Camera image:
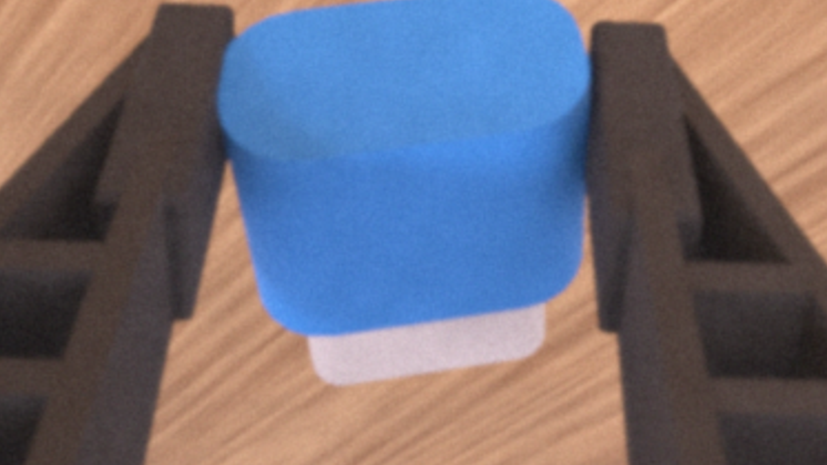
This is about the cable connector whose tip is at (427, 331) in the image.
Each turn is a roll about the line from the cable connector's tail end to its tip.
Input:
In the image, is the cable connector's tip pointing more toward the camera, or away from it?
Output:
away
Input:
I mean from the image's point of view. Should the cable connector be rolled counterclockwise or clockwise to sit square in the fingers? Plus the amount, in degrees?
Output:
clockwise, 9°
